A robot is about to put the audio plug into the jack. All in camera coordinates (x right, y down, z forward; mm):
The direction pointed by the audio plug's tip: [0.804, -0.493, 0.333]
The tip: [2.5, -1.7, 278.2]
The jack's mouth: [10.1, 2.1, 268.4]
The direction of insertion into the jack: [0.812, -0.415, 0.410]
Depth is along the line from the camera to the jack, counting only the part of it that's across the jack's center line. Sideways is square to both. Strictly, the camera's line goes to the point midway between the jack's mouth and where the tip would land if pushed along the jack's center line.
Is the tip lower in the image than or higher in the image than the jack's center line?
higher
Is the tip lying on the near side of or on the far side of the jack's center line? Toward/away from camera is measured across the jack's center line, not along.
far side
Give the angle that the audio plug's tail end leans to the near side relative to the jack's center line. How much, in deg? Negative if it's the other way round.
-5
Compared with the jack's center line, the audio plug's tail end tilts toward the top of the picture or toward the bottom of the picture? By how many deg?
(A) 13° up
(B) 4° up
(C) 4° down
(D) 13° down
C
